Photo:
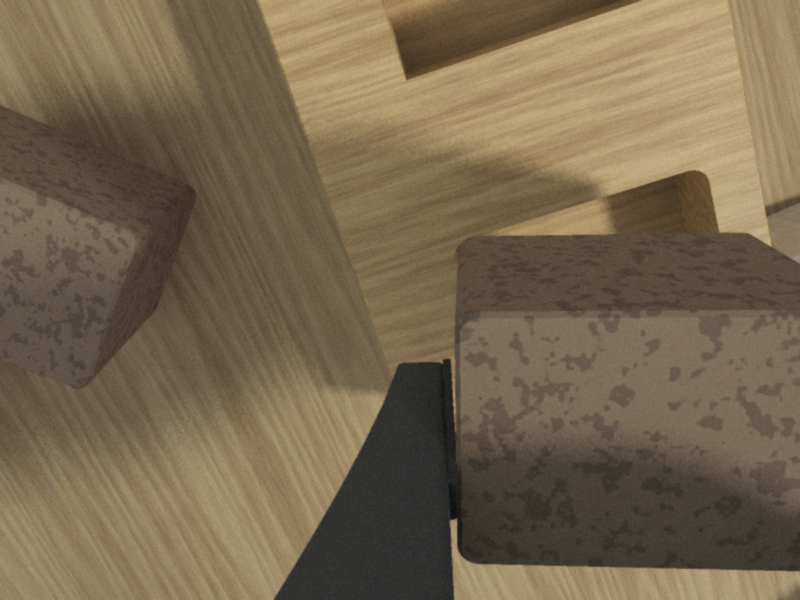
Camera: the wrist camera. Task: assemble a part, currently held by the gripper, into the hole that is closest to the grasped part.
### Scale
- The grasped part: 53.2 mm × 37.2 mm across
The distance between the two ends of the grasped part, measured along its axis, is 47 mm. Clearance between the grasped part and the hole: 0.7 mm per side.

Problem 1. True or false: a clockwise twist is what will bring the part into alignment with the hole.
False

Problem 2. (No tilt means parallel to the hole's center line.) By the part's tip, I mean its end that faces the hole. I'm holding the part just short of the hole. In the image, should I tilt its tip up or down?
Up

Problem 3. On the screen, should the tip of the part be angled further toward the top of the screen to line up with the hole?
Yes

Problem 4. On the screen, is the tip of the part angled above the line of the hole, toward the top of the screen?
No

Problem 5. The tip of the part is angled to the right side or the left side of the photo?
It is angled to the right side.

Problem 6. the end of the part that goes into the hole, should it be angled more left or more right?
left

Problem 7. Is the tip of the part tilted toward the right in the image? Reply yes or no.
yes

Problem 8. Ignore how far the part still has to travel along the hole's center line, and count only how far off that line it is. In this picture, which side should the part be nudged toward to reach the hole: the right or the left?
It should be nudged toward the right.

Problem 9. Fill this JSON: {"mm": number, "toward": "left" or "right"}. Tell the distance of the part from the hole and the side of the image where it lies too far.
{"mm": 4.7, "toward": "left"}
